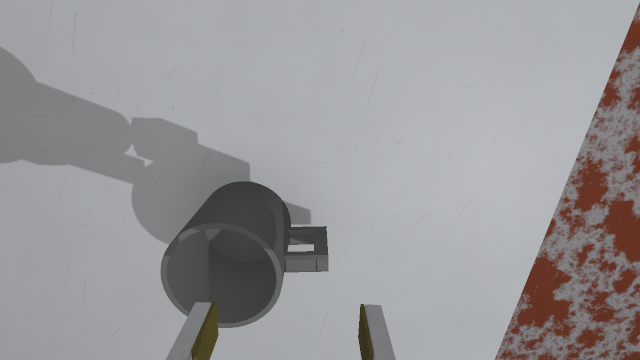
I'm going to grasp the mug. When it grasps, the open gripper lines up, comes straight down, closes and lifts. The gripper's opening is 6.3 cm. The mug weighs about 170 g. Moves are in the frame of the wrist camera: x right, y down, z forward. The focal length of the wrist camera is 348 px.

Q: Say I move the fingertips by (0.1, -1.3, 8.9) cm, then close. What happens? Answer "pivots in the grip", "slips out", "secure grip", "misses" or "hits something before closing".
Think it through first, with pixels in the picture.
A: Open fingertips: (256, 249) and (346, 251)
Their height above the table: 3.6 cm
Way in: clear.
The fingers overlap it by 3.9 cm from their tips.
Width at the pads: 3.3 cm
Once gripped, the pads press on it about 5° from head-on.
Weight: about 170 g
Center of mass: (246, 243), 3.8 cm horizontally from the middle of where it's gripped
The pads can hold that.
Answer: secure grip

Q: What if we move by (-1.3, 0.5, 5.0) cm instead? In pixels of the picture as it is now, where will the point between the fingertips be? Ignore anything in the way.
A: (275, 293)

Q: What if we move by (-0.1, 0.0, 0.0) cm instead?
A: (287, 319)

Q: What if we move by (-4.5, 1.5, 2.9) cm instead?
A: (208, 324)
